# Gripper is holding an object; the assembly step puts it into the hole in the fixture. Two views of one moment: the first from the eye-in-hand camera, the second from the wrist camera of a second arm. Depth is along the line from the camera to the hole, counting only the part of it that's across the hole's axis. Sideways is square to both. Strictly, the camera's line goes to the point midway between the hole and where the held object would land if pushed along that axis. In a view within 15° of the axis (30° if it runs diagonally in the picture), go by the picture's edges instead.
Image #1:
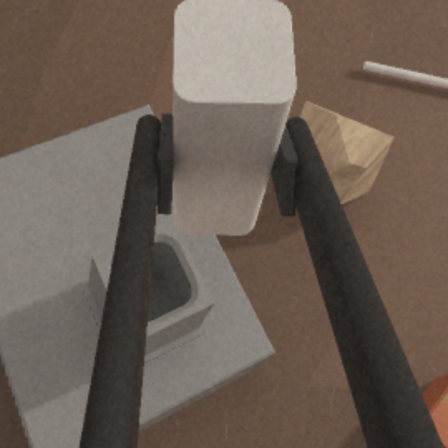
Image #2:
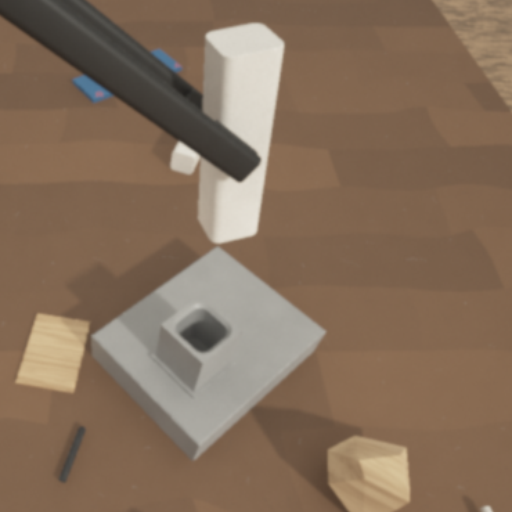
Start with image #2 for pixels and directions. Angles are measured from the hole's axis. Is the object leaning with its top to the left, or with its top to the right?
Top to the left
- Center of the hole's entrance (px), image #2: (202, 327)
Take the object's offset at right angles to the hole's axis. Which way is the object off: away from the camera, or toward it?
toward
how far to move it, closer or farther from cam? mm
farther, 7 mm
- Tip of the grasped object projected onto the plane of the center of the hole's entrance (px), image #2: (195, 338)
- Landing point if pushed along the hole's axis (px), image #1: (168, 297)
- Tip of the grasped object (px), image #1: (214, 195)
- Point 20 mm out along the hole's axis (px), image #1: (160, 258)
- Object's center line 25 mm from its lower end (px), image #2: (232, 167)
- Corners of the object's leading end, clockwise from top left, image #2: (195, 214), (240, 204), (259, 233), (212, 244)
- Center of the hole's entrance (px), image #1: (152, 279)
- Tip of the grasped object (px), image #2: (226, 224)
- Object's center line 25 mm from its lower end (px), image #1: (219, 153)
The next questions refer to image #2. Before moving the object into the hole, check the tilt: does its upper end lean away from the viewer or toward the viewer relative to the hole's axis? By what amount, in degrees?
4.2 degrees away
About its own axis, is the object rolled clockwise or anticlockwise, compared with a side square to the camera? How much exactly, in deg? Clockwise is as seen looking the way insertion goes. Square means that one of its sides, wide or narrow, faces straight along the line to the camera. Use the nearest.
25.0 degrees anticlockwise
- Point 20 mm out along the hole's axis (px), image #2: (208, 304)
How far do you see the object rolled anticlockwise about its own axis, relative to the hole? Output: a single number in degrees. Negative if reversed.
-26.9
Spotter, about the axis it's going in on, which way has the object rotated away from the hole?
Clockwise
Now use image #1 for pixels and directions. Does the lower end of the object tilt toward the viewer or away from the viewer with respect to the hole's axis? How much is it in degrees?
6.9 degrees away
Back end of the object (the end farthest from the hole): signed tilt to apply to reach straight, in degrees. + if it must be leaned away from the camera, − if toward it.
6.9°
